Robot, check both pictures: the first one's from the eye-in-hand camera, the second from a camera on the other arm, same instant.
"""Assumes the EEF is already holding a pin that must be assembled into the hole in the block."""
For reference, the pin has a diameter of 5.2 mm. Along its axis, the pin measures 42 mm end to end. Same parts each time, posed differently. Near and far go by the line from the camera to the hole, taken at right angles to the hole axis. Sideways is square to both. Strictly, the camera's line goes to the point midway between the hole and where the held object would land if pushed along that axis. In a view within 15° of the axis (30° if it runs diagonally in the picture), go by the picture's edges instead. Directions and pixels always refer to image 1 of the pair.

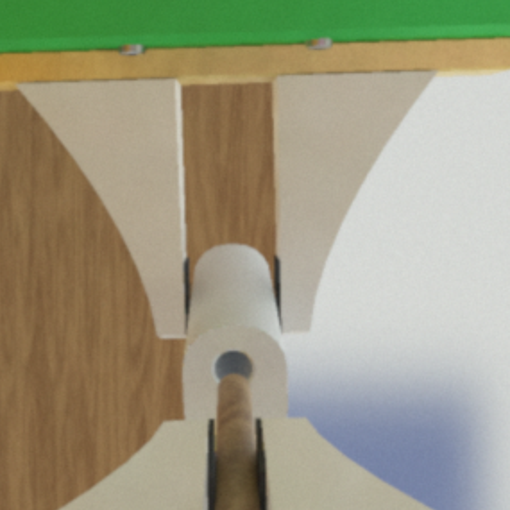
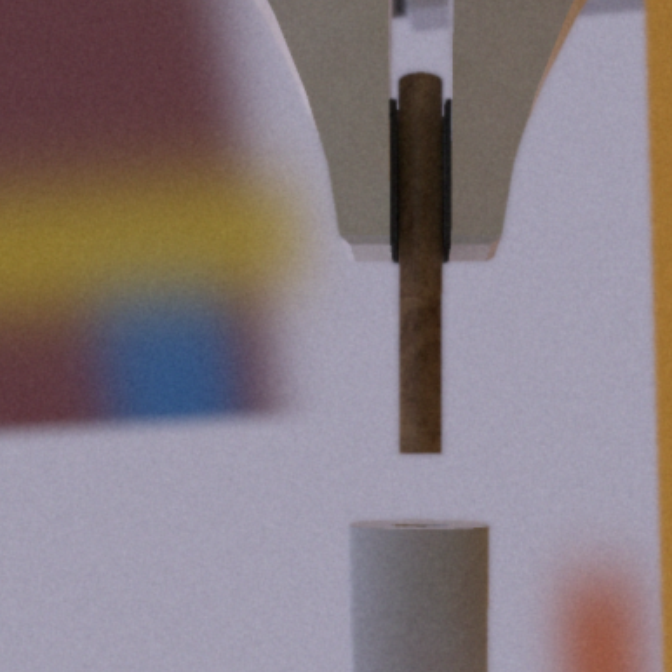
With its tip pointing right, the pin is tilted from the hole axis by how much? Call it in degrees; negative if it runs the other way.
0
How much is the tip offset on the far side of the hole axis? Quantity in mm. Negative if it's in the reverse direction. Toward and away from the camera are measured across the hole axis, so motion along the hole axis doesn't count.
0.0
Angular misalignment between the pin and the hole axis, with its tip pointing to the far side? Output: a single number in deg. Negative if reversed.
0

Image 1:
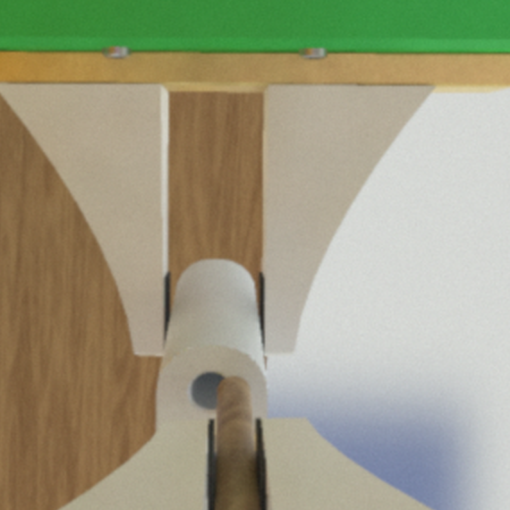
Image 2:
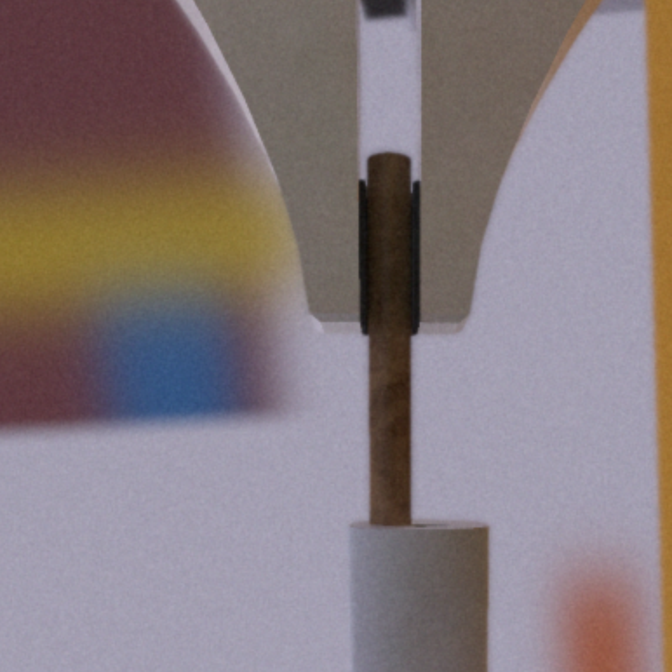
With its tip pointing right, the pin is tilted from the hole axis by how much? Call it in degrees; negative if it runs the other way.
0
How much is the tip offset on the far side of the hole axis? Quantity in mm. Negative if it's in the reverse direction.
-0.1
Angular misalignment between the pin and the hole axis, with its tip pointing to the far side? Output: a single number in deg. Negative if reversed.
0

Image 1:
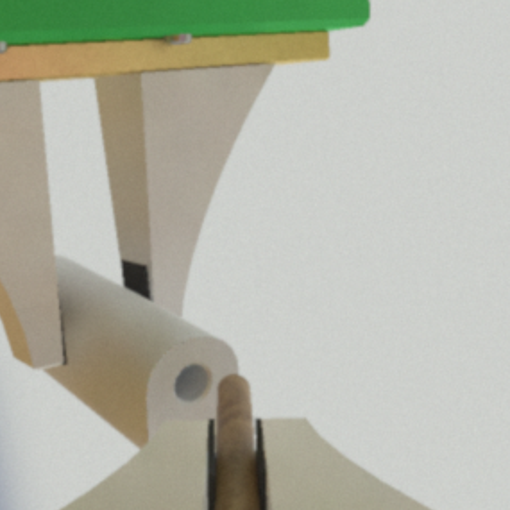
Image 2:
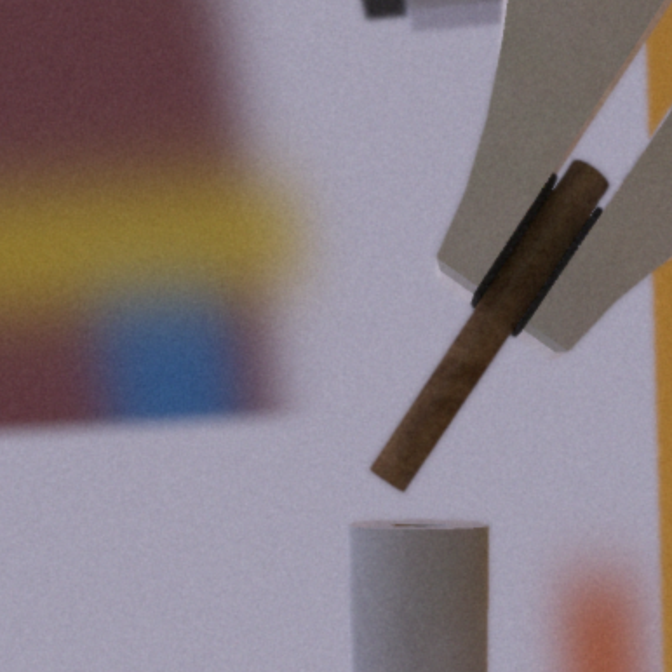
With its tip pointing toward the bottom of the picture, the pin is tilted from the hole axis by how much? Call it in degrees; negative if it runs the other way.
-19
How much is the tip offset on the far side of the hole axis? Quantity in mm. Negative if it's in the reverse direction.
3.2
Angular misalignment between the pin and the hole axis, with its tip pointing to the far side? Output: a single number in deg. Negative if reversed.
29

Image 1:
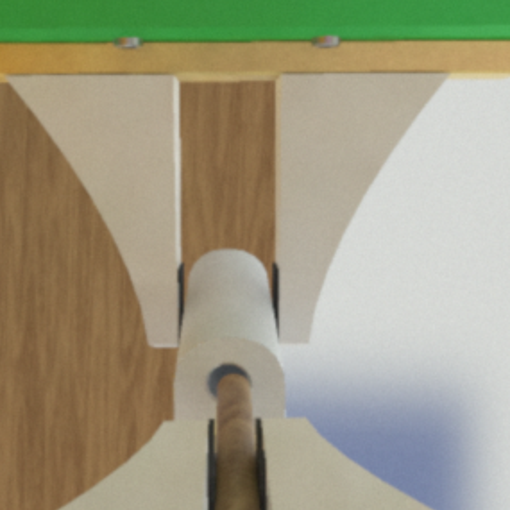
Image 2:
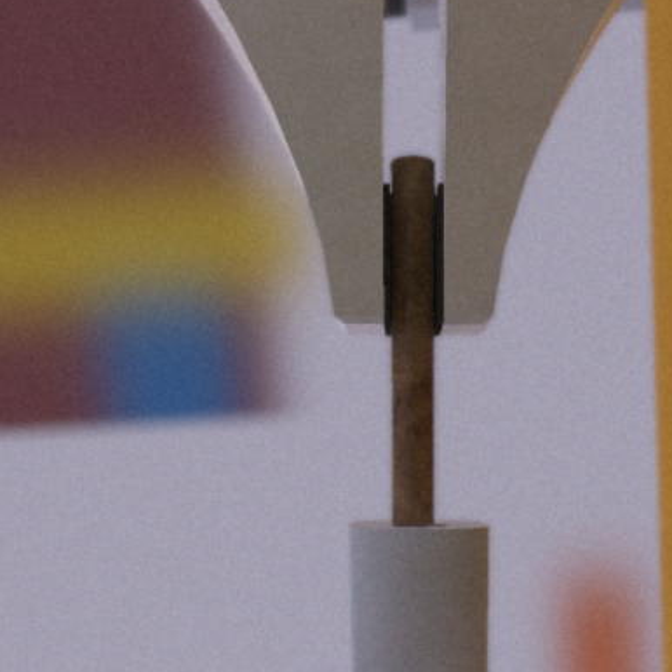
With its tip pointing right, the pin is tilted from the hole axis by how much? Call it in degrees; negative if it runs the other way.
0
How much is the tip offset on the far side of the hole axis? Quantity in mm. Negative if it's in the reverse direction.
0.9
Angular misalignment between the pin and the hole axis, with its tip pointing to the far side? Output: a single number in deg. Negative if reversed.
0

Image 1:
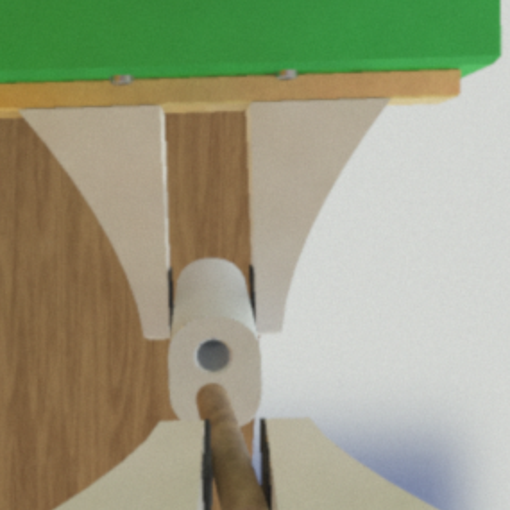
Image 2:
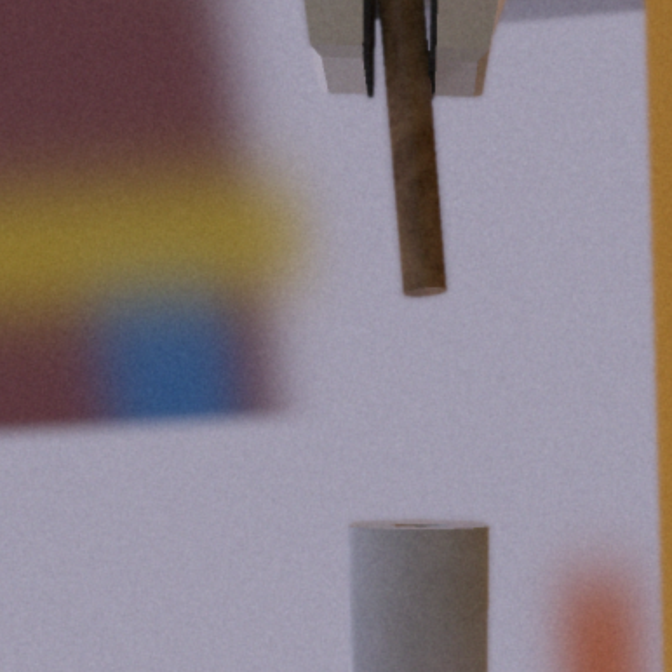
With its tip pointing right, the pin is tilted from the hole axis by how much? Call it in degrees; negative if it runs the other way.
-5
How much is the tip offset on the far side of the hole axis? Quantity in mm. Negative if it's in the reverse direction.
-1.4
